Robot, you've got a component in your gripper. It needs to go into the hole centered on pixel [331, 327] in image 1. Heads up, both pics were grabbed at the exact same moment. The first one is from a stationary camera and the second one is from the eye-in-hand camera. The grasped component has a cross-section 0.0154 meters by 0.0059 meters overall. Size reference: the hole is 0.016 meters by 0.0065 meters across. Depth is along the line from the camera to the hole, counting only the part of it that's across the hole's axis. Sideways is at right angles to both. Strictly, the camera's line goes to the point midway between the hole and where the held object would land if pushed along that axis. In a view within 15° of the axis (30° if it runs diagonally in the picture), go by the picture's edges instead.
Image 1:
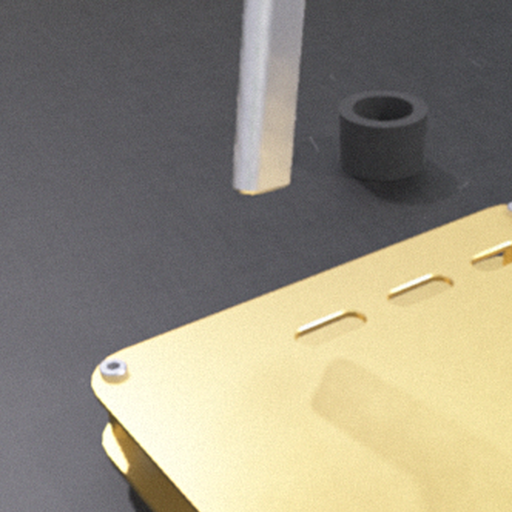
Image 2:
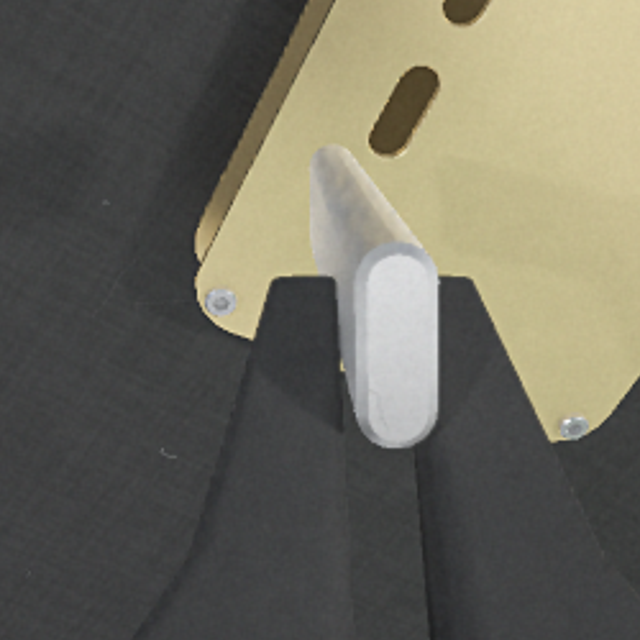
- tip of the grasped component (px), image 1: (261, 188)
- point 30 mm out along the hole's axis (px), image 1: (329, 194)
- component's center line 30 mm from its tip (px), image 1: (273, 23)
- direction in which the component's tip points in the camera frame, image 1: [-0.11, 0.93, 0.34]
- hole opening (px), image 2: (404, 113)
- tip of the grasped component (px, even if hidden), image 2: (332, 203)
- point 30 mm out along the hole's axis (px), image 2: (446, 204)
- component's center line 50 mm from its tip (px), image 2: (377, 304)
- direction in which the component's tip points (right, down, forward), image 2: [-0.03, -0.19, 0.98]
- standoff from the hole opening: 27.8 mm
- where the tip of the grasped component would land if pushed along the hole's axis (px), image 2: (310, 119)
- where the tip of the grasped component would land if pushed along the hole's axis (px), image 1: (268, 309)
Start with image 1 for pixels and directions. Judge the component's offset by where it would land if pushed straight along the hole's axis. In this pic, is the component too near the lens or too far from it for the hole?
Too far
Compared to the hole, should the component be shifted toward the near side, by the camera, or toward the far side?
Toward the near side, 7.2 mm.
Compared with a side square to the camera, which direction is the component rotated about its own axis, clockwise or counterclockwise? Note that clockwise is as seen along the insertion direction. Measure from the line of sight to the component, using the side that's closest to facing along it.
clockwise
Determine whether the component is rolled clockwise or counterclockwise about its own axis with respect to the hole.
counterclockwise
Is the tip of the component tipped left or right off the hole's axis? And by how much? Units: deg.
left, 7°
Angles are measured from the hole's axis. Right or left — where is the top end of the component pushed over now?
It is pushed over to the right.
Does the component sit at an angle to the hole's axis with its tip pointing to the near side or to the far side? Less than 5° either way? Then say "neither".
near side
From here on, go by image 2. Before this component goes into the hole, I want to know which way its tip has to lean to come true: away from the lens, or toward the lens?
Toward the lens
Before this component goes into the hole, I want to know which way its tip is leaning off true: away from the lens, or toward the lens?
Away from the lens
